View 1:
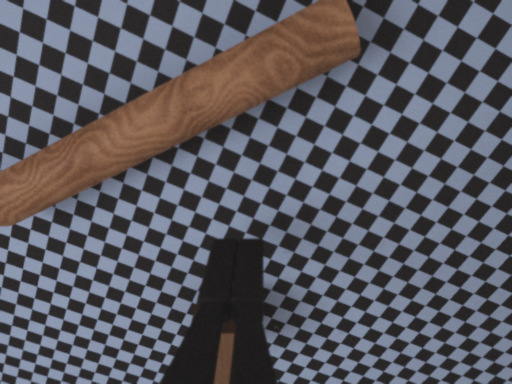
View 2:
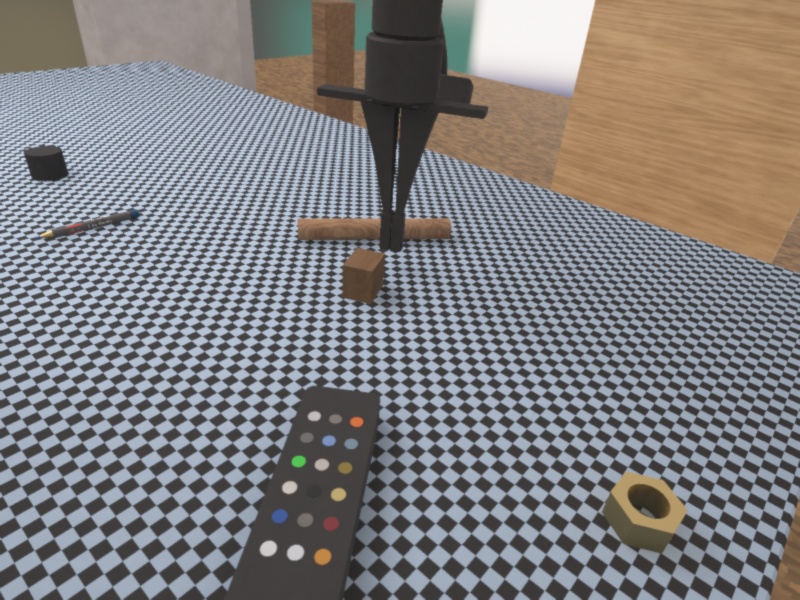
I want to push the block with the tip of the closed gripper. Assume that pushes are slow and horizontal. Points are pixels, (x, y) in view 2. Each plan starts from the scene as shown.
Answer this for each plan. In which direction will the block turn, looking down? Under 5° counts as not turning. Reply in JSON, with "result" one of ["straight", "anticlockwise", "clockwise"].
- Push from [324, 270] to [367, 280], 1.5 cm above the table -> {"result": "anticlockwise"}
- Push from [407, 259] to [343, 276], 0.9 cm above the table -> {"result": "anticlockwise"}
